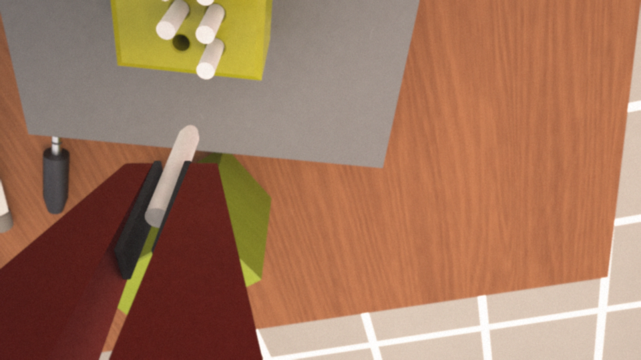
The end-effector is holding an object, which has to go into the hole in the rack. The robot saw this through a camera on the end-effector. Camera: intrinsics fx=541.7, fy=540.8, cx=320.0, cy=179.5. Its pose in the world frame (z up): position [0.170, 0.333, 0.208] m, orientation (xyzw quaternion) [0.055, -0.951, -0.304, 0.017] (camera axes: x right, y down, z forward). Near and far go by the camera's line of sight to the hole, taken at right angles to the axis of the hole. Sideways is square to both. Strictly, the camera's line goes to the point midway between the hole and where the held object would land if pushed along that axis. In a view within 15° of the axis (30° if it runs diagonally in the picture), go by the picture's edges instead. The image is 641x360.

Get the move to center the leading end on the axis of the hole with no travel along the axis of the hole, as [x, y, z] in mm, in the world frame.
[9.1, -4.1, 0.0]

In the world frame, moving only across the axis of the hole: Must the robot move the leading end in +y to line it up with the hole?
No

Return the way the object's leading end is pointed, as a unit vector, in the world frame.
[0.00, 0.00, -1.00]

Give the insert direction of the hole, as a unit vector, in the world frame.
[0.00, 0.00, -1.00]

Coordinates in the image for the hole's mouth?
(180, 43)

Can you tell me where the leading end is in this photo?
(191, 130)

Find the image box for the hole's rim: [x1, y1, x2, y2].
[171, 34, 189, 51]

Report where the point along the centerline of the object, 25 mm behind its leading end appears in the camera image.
(161, 207)

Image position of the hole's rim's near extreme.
(184, 36)

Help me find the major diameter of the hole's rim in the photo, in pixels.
19 px

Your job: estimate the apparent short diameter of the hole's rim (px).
16 px

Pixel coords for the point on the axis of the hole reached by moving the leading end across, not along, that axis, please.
(144, 108)

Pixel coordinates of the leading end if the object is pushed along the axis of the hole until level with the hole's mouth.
(217, 62)
